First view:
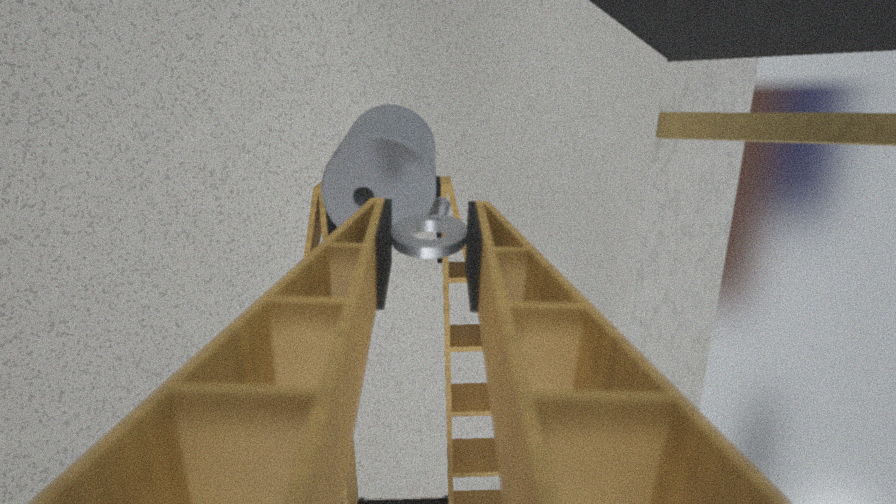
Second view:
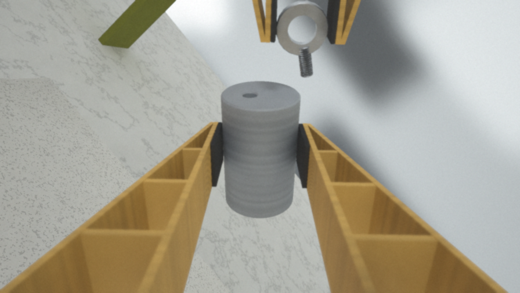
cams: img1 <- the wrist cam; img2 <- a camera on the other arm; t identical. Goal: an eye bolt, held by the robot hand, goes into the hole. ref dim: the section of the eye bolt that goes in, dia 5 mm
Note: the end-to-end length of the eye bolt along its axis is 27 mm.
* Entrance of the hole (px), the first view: (363, 197)
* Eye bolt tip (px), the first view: (442, 205)
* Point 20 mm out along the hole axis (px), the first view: (354, 222)
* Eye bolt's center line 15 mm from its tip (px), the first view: (431, 230)
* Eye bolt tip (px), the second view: (306, 74)
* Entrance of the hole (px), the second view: (249, 94)
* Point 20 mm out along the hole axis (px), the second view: (249, 42)
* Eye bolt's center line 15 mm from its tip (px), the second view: (302, 36)
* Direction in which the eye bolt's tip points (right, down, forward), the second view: [0.18, 0.80, 0.57]
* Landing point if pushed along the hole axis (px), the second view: (305, 95)
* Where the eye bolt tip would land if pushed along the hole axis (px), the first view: (441, 195)

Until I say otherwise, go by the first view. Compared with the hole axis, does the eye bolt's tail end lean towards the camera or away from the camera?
Away

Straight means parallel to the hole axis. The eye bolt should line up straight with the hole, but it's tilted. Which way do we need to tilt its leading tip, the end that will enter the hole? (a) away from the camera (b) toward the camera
a

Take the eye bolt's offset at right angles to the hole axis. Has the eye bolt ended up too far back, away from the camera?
No

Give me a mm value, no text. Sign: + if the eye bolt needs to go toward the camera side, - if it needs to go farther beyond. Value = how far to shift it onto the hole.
-4.5

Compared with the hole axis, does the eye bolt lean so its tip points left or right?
Right

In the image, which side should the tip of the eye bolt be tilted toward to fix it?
Left

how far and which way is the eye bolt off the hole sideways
21.4 mm right

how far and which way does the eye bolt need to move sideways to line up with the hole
21.4 mm left
